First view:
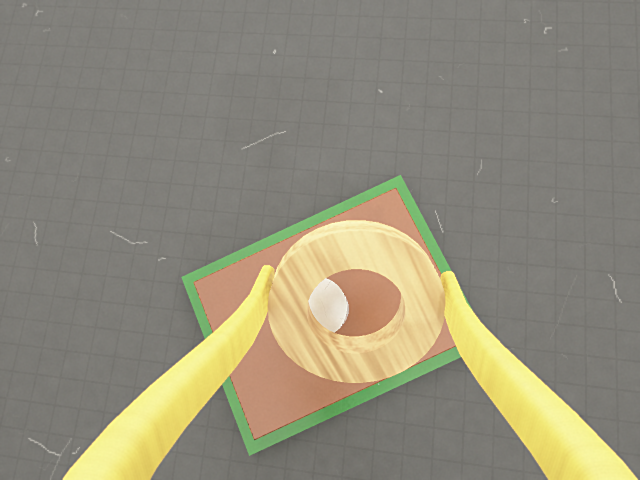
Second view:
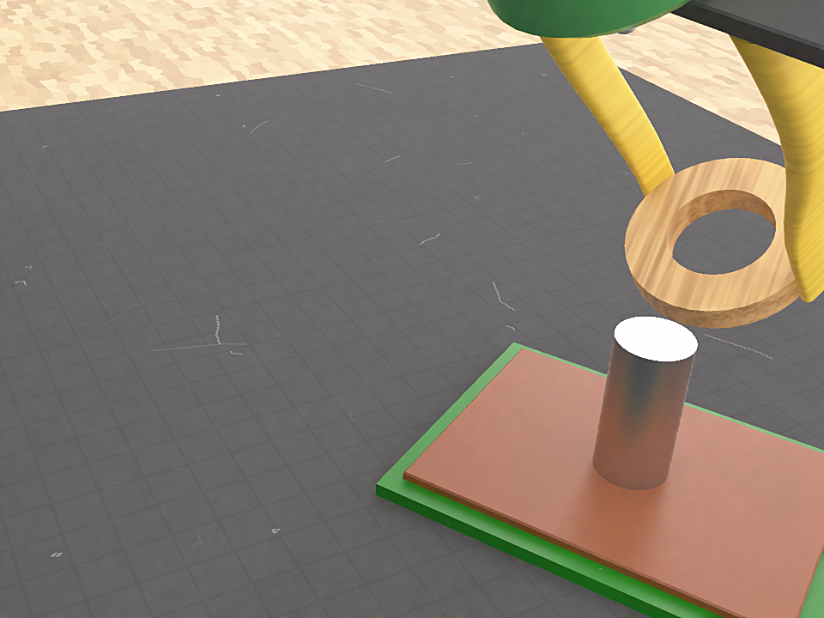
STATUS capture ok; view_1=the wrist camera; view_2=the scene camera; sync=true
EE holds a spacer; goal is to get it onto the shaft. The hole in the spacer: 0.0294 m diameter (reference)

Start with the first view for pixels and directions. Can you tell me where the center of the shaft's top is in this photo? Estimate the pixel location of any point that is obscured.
(316, 307)

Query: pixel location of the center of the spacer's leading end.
(354, 298)

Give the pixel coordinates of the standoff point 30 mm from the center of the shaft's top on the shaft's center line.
(307, 306)

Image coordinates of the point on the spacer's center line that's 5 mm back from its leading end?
(355, 306)

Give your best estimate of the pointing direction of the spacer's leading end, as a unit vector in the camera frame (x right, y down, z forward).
[0.03, -0.38, 0.92]

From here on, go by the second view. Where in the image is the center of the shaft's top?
(655, 338)

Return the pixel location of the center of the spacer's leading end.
(725, 250)

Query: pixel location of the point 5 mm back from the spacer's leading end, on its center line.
(722, 239)

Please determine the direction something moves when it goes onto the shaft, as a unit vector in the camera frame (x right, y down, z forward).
[-0.05, 0.85, 0.52]

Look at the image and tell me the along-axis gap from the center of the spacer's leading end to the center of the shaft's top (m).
0.038

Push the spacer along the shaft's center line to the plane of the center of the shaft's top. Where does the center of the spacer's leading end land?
(699, 360)

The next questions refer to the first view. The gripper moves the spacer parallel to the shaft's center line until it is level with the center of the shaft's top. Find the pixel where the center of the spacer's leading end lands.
(354, 301)

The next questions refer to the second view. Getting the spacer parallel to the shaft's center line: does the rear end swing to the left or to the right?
right

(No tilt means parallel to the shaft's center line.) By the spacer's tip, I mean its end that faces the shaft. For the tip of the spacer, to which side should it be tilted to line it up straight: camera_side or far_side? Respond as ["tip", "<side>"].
["tip", "camera_side"]

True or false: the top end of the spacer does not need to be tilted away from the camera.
False

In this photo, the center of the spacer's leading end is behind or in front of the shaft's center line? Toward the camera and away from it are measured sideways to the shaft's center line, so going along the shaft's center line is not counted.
in front

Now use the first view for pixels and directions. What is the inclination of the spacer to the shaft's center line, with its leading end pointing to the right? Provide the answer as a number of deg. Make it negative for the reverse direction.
-2.4

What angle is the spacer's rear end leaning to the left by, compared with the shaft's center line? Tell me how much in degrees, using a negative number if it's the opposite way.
-2.4

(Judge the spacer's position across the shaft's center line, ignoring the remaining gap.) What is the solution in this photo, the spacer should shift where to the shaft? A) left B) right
A

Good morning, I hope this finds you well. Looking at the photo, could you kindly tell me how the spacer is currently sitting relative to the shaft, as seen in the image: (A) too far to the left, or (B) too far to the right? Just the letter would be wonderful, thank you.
B
